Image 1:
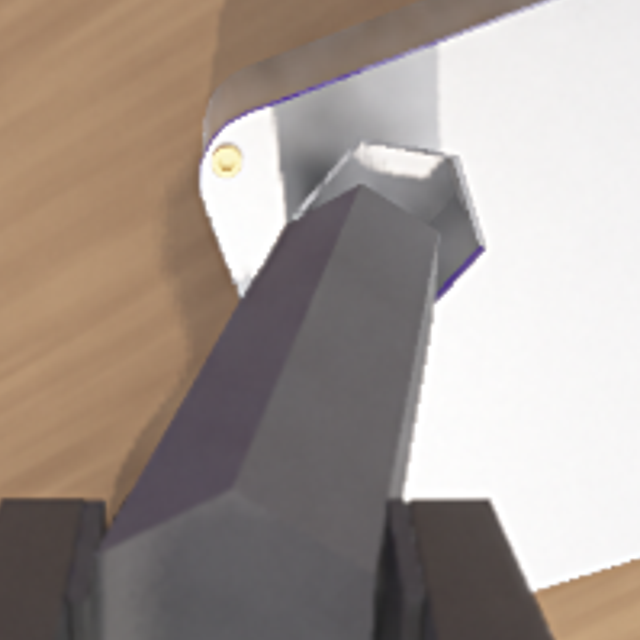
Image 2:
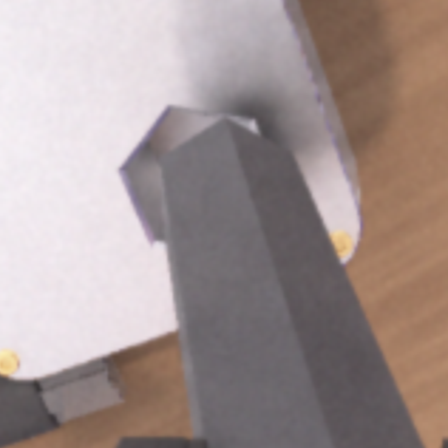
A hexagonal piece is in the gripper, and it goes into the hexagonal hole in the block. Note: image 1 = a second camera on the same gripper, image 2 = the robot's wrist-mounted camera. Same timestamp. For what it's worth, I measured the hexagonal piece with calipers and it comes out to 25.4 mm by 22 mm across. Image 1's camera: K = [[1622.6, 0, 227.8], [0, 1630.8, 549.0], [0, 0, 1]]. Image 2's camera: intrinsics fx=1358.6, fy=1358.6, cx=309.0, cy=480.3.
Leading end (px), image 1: (358, 273)
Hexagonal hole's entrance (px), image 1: (390, 232)
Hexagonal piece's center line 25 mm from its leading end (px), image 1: (341, 322)
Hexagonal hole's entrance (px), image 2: (201, 184)
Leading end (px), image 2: (227, 192)
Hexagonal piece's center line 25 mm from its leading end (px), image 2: (242, 245)
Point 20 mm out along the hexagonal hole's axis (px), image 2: (191, 217)
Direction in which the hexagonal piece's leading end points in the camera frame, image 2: [-0.14, -0.50, 0.85]
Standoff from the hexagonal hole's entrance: 12.9 mm
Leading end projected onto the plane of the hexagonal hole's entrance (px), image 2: (232, 172)
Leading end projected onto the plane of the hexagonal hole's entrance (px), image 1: (353, 246)
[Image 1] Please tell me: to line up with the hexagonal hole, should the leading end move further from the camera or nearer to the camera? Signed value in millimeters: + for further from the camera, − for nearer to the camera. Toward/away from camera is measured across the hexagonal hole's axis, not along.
-0.7
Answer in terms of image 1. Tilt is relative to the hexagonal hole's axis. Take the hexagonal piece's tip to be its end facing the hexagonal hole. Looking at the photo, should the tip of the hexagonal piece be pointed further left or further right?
It should be pointed further left.
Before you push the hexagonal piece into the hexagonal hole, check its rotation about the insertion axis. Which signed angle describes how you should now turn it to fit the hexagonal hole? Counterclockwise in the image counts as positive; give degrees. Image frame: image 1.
+20.0°
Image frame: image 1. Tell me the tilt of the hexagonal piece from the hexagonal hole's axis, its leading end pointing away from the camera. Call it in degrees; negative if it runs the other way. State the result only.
5.3
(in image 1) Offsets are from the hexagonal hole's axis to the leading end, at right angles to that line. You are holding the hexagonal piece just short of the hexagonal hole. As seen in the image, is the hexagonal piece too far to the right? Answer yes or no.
No
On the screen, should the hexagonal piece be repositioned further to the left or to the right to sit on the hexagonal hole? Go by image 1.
It should be repositioned further to the right.
